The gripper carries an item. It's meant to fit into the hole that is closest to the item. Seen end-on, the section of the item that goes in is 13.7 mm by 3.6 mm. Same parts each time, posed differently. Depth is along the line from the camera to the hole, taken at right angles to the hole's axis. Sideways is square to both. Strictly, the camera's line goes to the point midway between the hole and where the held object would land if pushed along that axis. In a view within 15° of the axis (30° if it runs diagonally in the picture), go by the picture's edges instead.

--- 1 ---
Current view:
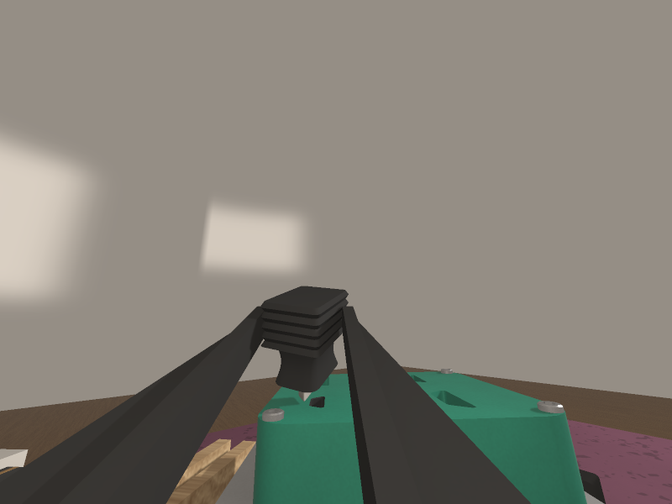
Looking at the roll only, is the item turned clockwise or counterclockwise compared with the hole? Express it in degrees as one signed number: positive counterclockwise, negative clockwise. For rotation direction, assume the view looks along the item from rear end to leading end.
-23.2
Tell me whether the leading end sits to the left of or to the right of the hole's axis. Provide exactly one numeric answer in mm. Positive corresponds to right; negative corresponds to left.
-3.1
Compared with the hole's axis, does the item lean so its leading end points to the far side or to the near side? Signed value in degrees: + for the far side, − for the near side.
21.7
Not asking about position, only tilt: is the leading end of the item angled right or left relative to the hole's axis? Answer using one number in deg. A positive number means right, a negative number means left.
0.4
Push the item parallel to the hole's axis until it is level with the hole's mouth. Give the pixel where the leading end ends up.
(308, 399)
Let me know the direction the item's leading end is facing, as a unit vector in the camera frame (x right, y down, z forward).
[0.00, 1.00, 0.09]

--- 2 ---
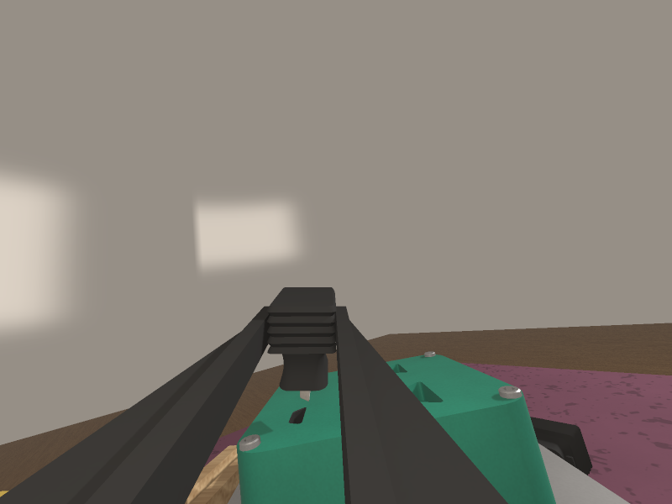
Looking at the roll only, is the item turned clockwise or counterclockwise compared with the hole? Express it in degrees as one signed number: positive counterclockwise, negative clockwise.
0.0
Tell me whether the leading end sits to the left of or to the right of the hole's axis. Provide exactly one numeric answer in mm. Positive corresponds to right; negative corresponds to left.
4.3
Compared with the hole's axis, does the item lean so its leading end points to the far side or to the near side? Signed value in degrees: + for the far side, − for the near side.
19.0
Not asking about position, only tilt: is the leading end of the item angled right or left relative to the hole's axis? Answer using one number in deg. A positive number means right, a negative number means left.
-6.6
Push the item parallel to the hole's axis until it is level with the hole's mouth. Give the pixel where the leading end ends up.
(309, 415)
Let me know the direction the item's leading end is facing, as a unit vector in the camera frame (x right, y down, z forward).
[0.00, 1.00, 0.09]

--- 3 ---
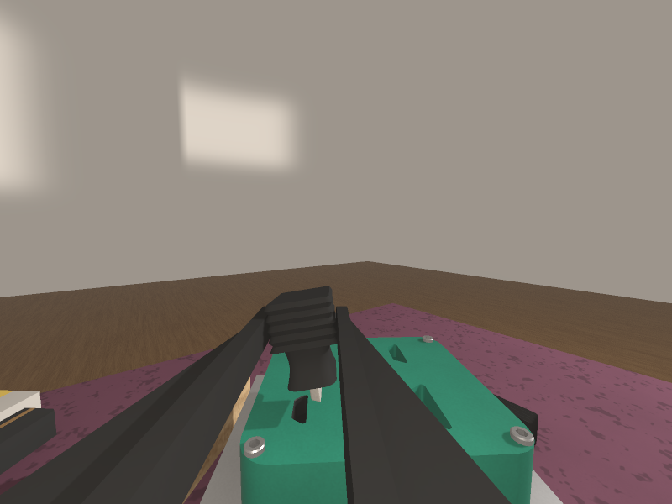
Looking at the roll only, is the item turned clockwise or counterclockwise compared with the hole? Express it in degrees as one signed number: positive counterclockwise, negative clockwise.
-1.8
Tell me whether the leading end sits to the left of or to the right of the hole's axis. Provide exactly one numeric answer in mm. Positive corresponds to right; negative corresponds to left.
6.1
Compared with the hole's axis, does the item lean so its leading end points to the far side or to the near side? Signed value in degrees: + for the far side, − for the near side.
-6.0
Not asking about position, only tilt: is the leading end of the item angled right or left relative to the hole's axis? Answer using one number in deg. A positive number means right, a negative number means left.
8.4
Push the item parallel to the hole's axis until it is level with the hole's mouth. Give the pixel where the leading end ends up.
(316, 408)
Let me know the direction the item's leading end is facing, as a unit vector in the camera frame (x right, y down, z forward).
[0.15, 0.99, 0.00]

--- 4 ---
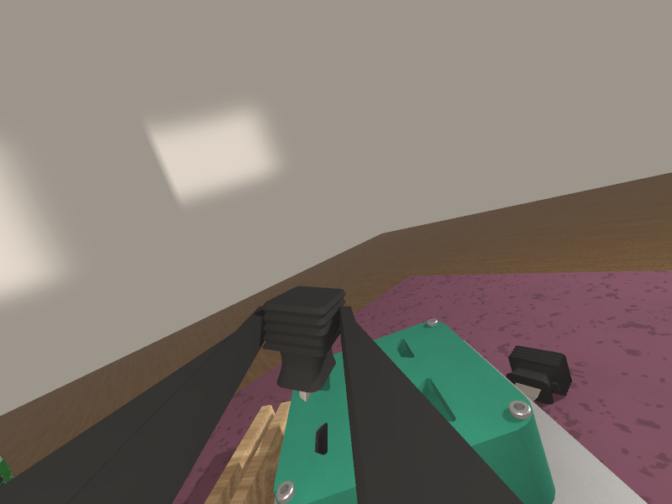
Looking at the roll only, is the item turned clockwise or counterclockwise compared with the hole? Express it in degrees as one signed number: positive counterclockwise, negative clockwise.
-17.3
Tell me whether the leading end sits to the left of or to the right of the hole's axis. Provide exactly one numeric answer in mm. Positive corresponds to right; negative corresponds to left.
2.5
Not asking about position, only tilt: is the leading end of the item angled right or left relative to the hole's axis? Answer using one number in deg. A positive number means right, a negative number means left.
-20.0
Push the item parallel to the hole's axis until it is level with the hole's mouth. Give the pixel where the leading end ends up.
(331, 444)
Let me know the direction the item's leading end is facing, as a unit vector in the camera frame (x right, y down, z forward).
[0.00, 1.00, 0.09]

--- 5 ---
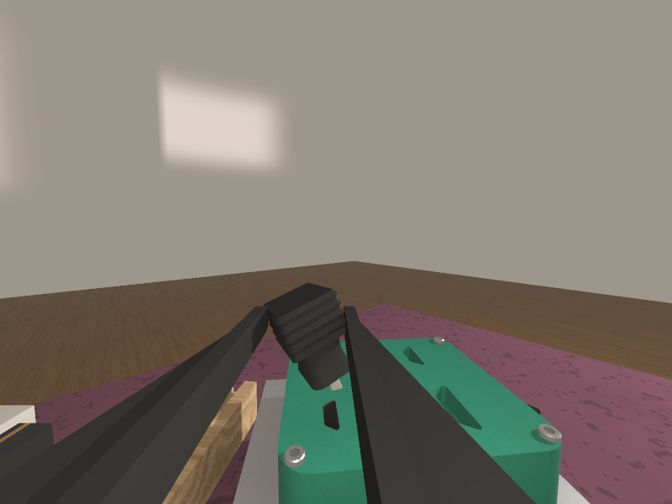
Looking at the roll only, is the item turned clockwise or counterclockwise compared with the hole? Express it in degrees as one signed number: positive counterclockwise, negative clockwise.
19.3
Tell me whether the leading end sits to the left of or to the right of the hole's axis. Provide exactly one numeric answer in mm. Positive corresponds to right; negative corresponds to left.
0.3
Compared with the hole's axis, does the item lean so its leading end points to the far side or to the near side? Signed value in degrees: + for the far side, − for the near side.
3.3
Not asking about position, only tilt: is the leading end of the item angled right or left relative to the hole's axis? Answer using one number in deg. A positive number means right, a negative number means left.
21.4
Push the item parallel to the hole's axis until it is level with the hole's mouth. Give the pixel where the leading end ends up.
(331, 406)
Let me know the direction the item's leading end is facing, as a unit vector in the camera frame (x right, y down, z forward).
[0.36, 0.92, 0.14]

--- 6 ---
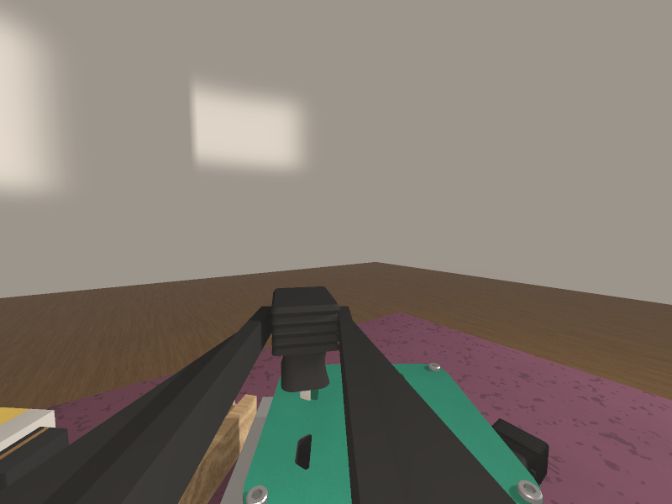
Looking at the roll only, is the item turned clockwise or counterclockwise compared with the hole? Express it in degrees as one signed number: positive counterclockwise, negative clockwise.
10.5
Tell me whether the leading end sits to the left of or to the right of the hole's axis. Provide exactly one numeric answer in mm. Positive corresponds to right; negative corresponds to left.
0.2
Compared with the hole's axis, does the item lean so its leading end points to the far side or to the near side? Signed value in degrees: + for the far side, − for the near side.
0.0
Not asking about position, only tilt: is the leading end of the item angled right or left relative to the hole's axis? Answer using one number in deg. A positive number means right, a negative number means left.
0.0
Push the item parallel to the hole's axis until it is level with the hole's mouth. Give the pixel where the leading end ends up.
(304, 442)
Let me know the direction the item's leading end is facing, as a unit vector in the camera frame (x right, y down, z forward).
[0.00, 1.00, 0.09]

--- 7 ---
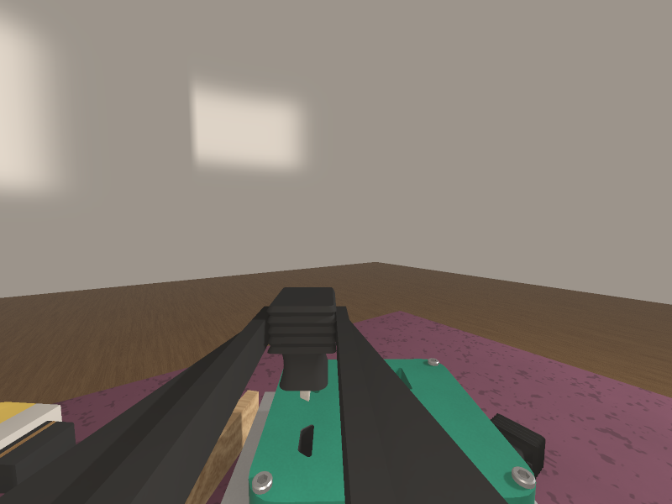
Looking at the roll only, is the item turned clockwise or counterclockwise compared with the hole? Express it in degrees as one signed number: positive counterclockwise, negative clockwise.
0.0
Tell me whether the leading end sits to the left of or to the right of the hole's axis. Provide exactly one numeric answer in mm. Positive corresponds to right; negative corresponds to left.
0.0
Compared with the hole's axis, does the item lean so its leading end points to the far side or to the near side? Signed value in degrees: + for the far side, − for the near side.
0.0
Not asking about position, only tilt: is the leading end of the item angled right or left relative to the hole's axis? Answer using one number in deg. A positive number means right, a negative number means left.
0.0
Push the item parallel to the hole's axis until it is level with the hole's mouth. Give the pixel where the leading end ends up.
(306, 439)
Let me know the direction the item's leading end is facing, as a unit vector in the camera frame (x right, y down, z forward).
[0.00, 1.00, 0.09]

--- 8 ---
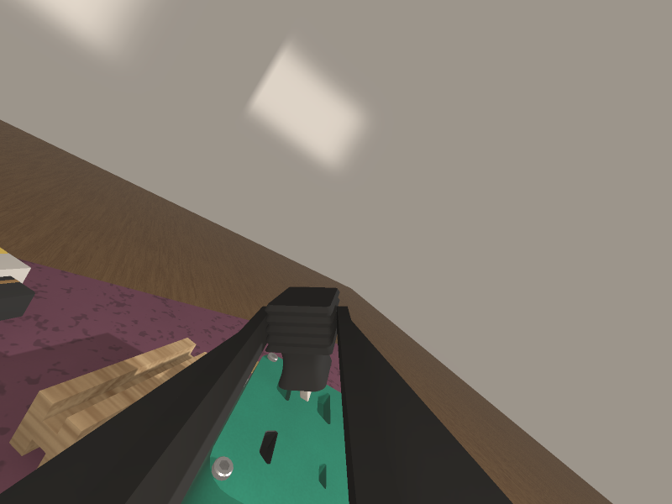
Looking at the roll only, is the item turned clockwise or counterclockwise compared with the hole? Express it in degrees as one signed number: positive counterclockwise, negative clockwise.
-7.2
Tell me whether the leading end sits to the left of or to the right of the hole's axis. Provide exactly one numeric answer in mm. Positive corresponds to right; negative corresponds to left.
1.5
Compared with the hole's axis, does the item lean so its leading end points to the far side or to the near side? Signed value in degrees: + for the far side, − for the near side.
9.8
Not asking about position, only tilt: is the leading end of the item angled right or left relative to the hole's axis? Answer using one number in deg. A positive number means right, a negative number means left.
30.1
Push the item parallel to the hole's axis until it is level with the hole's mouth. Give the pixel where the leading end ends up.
(272, 444)
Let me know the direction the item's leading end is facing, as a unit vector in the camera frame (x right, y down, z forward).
[0.00, 1.00, 0.09]
